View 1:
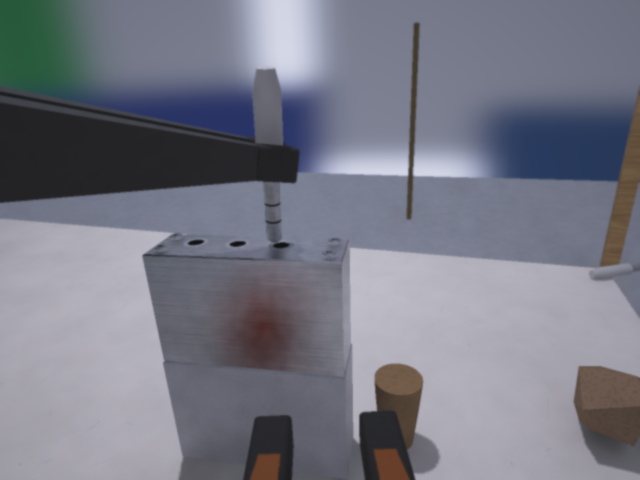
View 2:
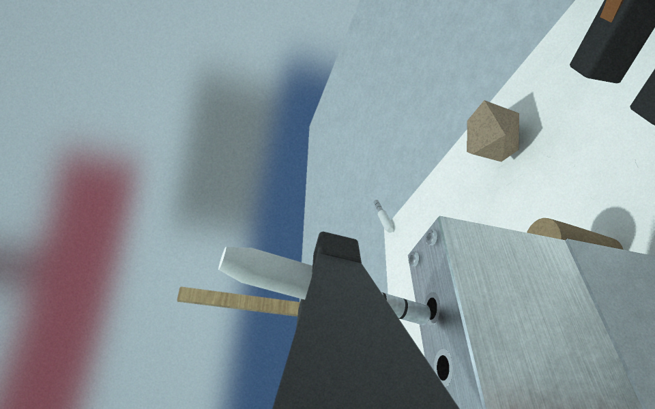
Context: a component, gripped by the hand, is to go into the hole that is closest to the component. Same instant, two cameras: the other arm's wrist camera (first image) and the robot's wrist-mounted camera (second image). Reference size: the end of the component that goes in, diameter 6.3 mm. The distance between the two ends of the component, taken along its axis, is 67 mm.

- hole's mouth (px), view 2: (431, 308)
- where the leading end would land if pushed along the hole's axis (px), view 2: (433, 316)

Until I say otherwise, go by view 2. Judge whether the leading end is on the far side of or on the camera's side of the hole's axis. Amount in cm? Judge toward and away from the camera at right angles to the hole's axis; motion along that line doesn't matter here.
0.14 cm to the camera's side

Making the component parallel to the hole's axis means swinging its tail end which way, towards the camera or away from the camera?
away

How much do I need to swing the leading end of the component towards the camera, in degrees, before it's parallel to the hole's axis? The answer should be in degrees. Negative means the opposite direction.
+4
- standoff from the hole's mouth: 0.22 cm
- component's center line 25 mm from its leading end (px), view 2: (356, 296)
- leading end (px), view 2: (426, 315)
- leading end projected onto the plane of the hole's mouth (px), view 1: (274, 245)
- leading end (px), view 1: (274, 240)

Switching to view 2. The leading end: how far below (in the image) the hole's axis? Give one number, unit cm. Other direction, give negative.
+0.24

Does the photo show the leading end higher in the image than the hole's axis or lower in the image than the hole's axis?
lower
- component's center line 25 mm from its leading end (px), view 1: (271, 183)
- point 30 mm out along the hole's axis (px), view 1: (275, 173)
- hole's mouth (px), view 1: (281, 245)
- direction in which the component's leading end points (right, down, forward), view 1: [0.00, 0.87, 0.49]
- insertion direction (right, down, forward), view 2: [0.95, 0.18, 0.24]

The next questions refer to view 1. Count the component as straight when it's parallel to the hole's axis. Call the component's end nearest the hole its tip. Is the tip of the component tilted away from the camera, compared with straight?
Yes

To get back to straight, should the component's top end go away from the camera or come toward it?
Away

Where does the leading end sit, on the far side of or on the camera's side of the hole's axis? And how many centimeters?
0.08 cm to the far side
